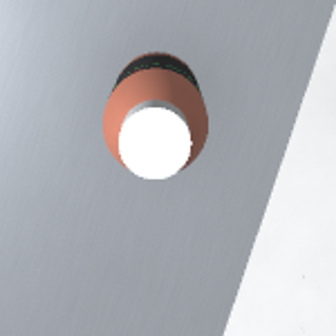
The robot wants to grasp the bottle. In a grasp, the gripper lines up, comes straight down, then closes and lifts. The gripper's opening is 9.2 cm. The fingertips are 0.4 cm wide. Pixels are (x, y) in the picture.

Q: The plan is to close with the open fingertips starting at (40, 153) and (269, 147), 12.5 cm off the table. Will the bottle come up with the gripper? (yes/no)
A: yes
